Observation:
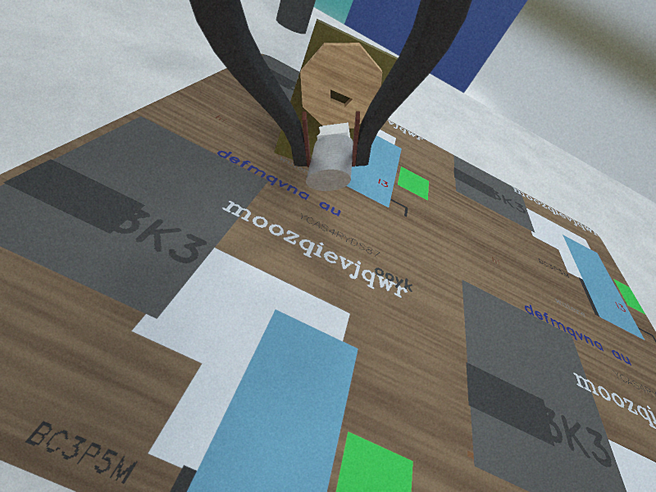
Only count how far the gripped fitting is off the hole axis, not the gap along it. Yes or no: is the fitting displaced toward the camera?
No
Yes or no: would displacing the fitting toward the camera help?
Yes
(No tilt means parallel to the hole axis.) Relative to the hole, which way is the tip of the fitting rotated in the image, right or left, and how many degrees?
Right, 3 degrees
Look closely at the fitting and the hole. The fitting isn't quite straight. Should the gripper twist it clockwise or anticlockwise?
clockwise
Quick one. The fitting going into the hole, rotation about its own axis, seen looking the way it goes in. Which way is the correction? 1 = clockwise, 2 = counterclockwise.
1
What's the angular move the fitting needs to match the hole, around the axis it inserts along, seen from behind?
31 degrees clockwise
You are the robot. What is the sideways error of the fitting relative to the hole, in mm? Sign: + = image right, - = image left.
-2 mm
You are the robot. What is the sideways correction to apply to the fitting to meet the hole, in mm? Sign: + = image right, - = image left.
+2 mm
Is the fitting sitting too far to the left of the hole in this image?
Yes
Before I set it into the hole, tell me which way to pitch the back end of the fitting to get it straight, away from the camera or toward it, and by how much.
Away from the camera by 2°
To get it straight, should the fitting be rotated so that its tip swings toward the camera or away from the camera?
Toward the camera
